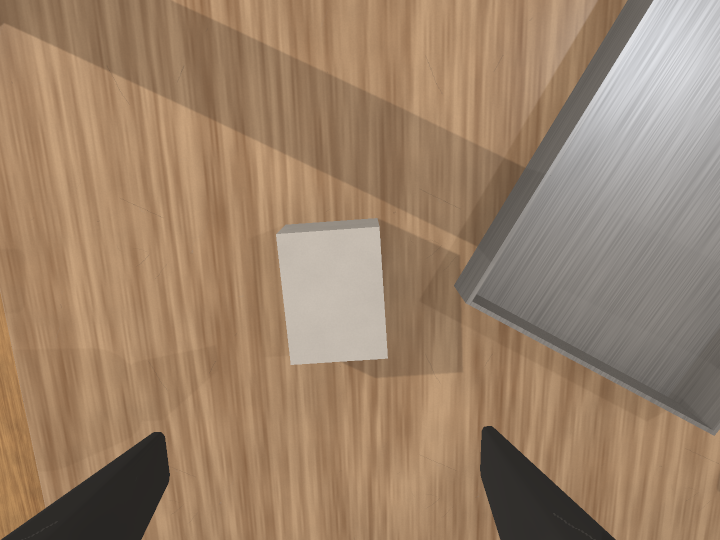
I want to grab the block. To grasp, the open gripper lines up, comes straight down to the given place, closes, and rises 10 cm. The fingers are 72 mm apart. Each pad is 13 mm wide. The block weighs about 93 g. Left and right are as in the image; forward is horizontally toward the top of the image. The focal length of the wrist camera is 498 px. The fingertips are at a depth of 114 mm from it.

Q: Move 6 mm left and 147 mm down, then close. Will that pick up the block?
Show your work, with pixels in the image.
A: Open fingertips: [264, 286] and [403, 283]
Their height above the table: 18 mm
Way in: clear.
The fingers overlap it by 13 mm from their tips.
Width at the pads: 50 mm
Once gripped, the pads press on it head-on.
Weight: about 93 g
Center of mass: [335, 289], 3 mm horizontally from the middle of where it's gripped
The pads can hold that.
Answer: Yes.

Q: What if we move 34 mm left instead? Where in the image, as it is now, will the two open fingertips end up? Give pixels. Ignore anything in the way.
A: [18, 455] and [331, 450]

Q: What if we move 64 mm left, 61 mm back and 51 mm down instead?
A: [56, 521] and [257, 517]

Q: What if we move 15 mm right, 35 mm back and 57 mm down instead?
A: [279, 447] and [481, 443]

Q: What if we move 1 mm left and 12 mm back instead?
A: [169, 502] and [474, 497]

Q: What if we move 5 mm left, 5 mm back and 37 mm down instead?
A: [199, 398] and [434, 393]

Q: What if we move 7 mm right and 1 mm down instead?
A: [197, 453] and [508, 448]

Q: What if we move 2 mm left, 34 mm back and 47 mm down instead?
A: [223, 460] and [437, 457]
